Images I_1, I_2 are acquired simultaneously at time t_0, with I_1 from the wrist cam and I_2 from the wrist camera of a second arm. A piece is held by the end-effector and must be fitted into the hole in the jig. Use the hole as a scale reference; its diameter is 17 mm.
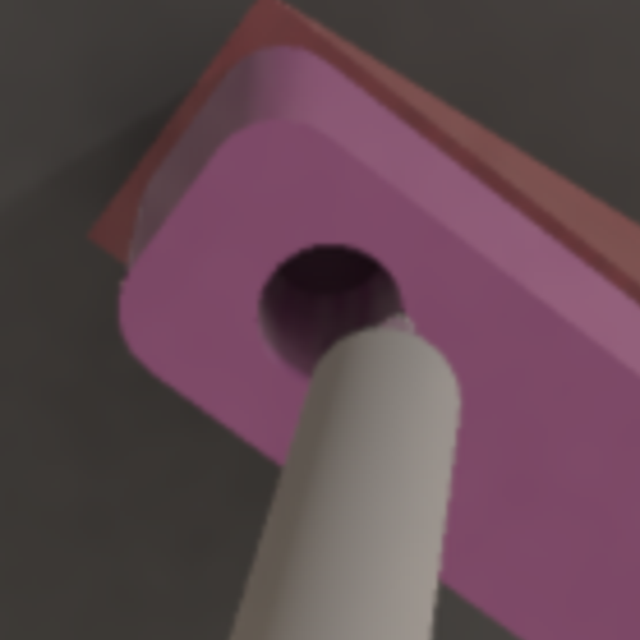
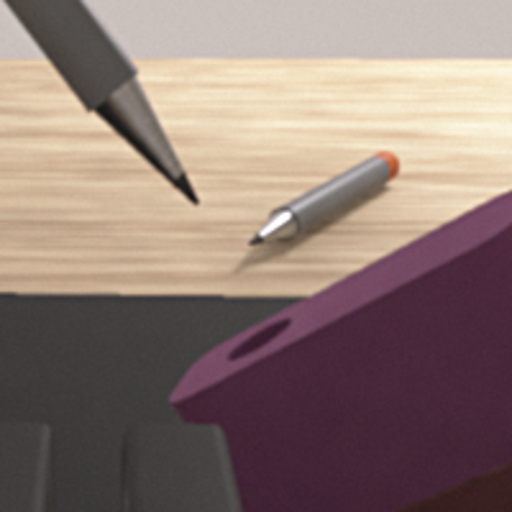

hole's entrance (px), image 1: x=330, y=316
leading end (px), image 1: x=401, y=319
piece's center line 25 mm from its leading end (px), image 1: x=386, y=387
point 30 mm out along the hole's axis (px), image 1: x=333, y=395
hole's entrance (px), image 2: x=258, y=339
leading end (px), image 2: x=197, y=204
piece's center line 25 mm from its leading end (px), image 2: x=129, y=112
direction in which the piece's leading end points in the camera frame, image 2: [0.62, 0.75, 0.23]
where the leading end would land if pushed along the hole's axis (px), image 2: x=270, y=322
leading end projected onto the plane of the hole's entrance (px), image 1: x=392, y=242

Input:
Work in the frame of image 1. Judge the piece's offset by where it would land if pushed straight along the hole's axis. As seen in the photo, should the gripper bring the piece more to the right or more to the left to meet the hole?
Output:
It should bring it more to the left.

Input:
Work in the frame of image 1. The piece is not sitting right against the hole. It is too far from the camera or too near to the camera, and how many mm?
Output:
Too near to the camera, by 7.9 mm.

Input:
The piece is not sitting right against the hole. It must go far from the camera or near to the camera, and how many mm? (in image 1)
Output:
Far from the camera, by 7.9 mm.

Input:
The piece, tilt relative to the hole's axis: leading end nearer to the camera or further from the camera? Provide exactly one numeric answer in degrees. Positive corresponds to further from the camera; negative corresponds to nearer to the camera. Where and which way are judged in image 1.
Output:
1

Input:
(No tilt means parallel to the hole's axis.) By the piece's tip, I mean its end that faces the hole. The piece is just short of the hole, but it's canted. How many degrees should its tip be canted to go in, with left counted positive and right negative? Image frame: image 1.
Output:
+5°

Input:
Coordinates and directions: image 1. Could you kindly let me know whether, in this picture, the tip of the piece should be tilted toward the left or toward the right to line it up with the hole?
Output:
The tip should be tilted toward the left.

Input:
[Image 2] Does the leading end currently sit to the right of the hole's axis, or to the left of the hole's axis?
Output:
right

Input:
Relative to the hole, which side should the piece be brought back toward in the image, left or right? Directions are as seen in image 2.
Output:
Left

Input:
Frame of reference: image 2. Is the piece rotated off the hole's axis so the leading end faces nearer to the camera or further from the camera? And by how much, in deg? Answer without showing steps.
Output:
1° further
